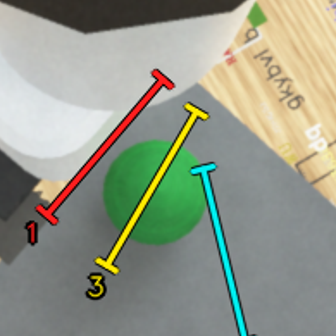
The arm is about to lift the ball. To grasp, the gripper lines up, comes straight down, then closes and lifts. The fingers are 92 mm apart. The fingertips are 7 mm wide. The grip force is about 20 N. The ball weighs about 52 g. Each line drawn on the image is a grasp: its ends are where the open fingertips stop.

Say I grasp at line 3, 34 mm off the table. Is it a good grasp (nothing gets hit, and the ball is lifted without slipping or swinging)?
Yes
